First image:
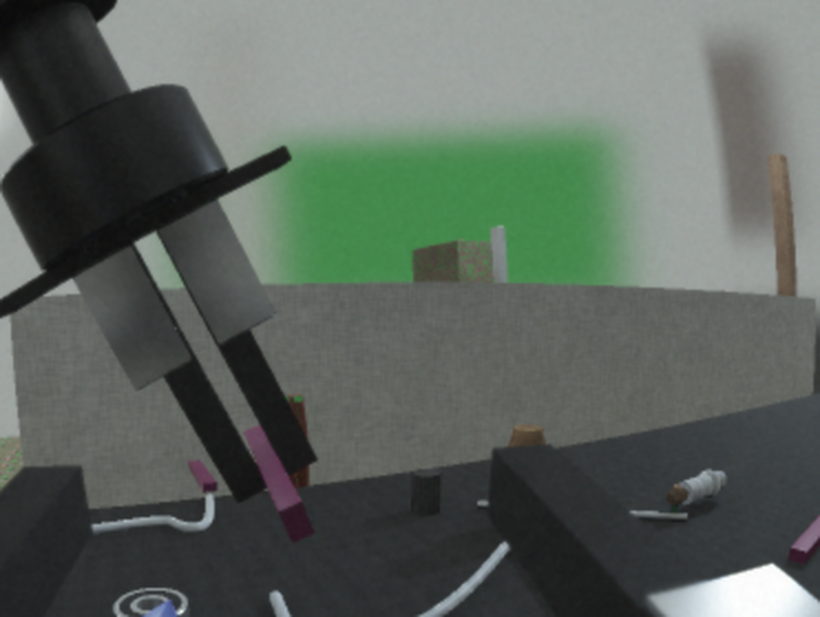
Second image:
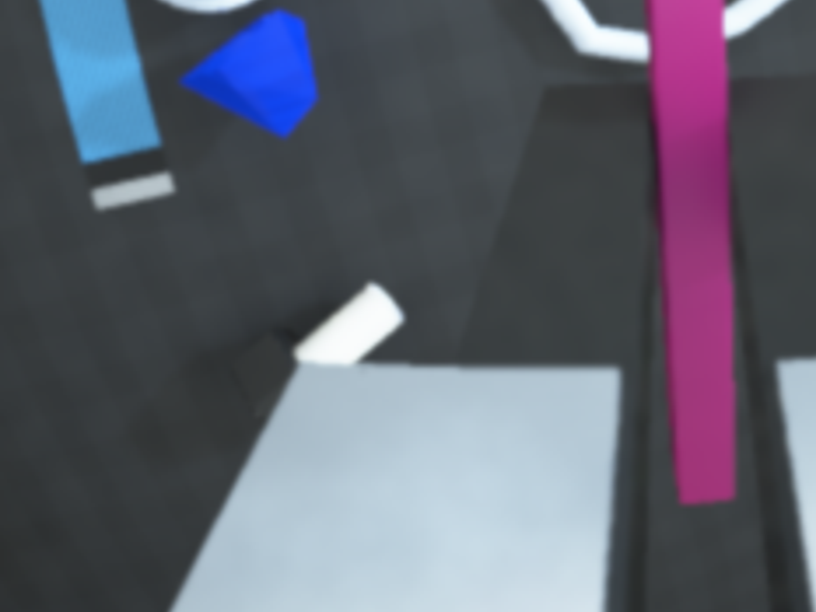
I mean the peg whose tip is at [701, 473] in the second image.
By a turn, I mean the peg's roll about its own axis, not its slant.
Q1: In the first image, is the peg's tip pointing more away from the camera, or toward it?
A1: toward
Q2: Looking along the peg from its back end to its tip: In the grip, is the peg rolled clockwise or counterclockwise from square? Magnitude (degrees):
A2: counterclockwise, 6°
